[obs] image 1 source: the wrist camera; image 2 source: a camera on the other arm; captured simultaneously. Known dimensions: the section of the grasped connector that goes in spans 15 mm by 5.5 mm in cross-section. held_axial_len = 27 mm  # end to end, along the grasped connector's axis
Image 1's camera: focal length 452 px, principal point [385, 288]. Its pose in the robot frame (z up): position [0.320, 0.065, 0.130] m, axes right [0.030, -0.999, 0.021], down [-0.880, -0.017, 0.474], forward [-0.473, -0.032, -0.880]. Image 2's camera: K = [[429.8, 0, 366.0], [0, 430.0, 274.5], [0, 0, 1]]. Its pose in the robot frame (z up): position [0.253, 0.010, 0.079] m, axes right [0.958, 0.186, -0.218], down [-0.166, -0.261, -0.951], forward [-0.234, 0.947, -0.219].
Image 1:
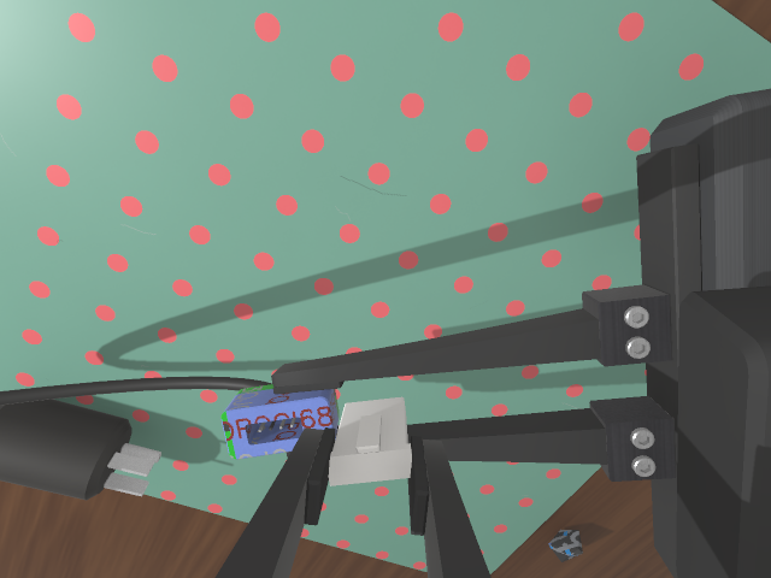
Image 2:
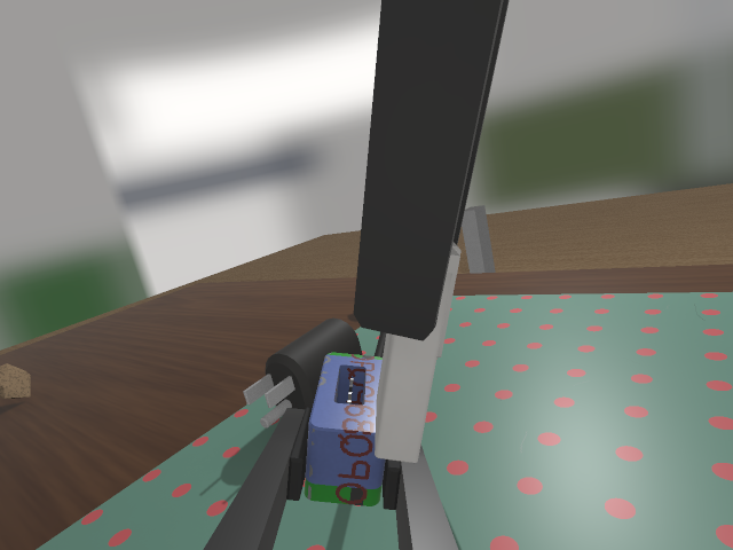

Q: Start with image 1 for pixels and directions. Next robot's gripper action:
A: Swing the grasped connector's tail end 3 degrees right, pivoting on its tip. Shift the grasped connector 24.6 mm left and 17.4 mm away from the camera. Then slide it straight in.
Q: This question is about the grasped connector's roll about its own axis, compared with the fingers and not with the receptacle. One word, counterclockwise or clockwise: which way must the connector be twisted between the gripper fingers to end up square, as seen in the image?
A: clockwise
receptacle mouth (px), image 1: [274, 431]
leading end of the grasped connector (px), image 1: [375, 409]
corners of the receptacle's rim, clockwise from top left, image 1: [244, 425], [300, 416], [304, 437], [248, 445]
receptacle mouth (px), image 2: [351, 383]
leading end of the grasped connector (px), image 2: [394, 427]
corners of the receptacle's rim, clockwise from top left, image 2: [339, 364], [366, 367], [364, 405], [333, 402]
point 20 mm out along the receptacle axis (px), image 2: [359, 295]
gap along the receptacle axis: 11.1 mm
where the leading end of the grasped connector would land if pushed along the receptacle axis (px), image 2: [386, 490]
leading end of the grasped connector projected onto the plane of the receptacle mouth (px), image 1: [375, 392]
